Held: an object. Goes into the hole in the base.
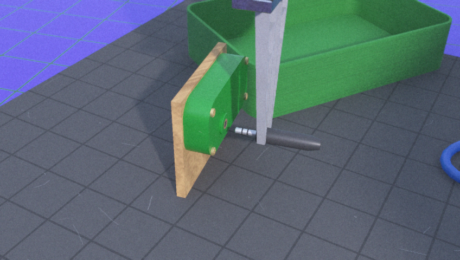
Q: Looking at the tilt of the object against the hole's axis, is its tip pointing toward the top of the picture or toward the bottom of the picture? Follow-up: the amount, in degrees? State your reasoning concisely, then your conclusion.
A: Tip at [235, 129]
50 mm back along its center line: [315, 143]
If it were straight, that would be at [314, 145]
The difference has a component of 1.5 px toward the top of the picture
At about 1.66 px/mm, that's 1.5 / 1.66 = 0.9 mm
Its tail end leans asin(0.9 / 50) = 1° that way, so its tip points toward the bottom of the picture
=> Down, 1 degree

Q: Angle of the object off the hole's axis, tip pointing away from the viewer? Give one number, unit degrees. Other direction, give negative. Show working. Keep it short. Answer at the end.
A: If it were straight, the object would be seen about 76° from end-on
It's seen about 79° from end-on
Its tail end leans 79 - 76 = 3° away from the viewer, so its tip points toward the viewer
=> -3
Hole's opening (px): [225, 123]
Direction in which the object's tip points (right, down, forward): [-0.97, -0.17, 0.19]

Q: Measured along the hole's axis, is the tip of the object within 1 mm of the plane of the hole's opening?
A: No
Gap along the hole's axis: 7.8 mm
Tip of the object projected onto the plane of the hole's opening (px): [223, 127]
